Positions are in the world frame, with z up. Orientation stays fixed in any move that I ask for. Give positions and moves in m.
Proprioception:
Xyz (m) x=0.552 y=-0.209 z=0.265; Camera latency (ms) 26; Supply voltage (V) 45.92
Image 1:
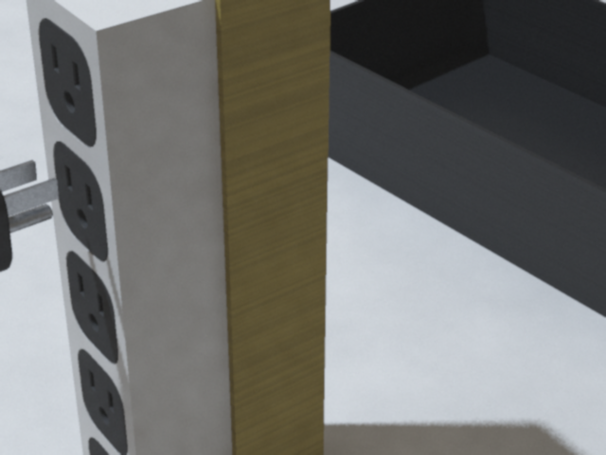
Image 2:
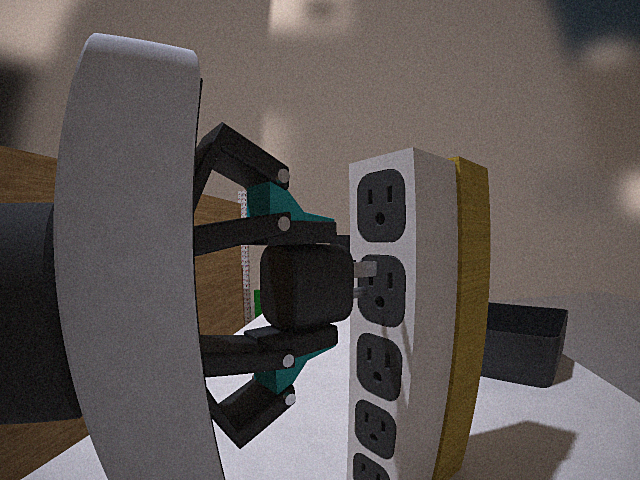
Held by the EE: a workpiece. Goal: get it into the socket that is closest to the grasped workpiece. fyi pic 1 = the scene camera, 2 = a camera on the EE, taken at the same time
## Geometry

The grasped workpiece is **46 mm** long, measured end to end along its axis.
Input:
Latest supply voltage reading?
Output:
45.92 V
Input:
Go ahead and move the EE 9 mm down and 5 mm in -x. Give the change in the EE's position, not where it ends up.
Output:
x=-0.005 y=0.000 z=-0.009
